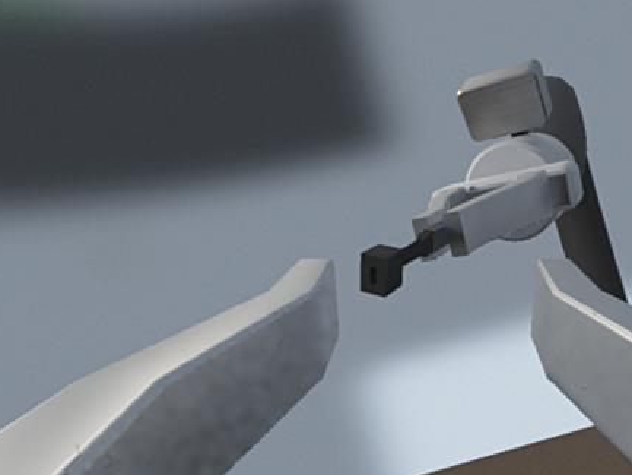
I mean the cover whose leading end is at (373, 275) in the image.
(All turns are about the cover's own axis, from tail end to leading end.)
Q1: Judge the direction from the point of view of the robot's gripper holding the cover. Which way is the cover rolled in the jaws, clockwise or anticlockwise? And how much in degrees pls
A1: anticlockwise, 19.7°
